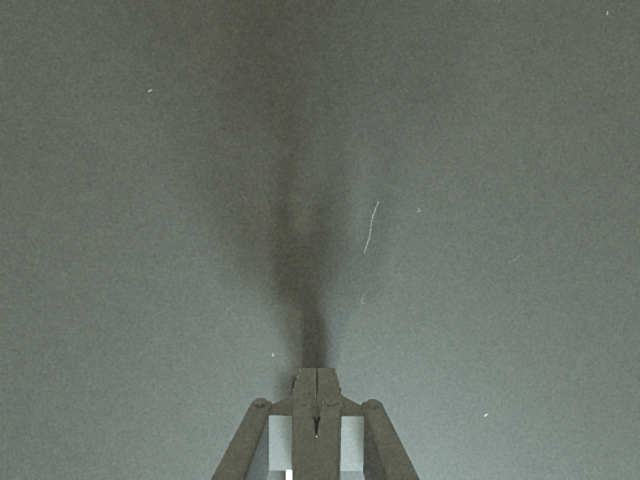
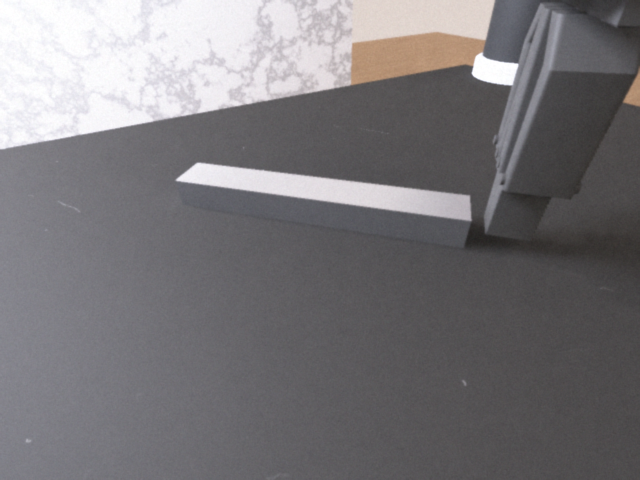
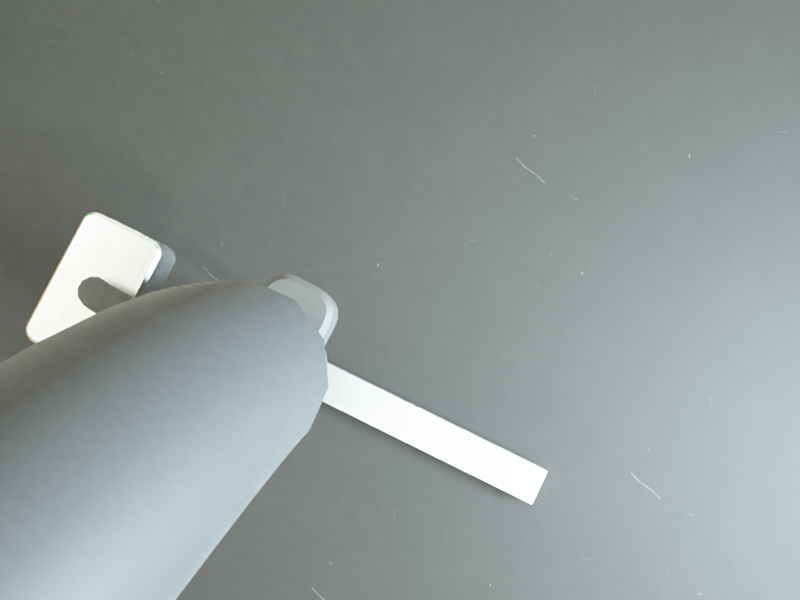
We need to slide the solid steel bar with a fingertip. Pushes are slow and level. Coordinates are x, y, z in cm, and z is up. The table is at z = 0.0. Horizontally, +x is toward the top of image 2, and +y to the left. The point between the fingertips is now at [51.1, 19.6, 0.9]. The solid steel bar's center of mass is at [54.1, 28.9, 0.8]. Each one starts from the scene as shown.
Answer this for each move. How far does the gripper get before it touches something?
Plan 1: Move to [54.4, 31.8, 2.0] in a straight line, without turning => About 0.9 cm
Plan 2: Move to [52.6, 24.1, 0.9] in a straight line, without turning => About 0.9 cm
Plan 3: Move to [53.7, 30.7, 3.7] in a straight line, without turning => About 0.9 cm
